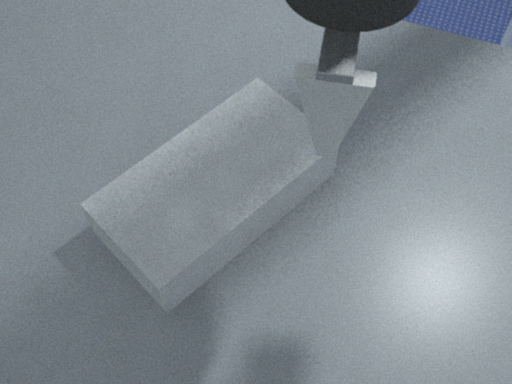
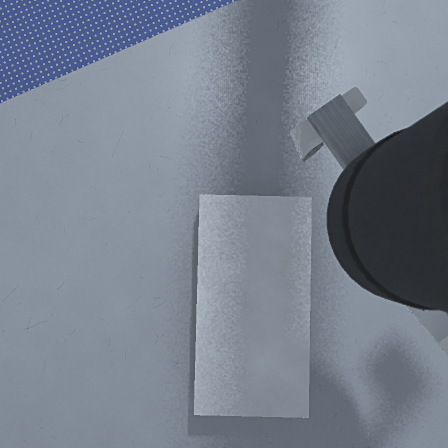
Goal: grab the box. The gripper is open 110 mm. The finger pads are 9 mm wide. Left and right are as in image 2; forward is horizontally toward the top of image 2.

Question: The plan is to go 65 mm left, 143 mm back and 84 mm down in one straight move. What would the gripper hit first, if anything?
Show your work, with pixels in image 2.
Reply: Path of the gripper's tip: (358, 227) to (250, 408)
Height above the table: 151 mm to 67 mm
Nothing is in the way.
Answer: Nothing
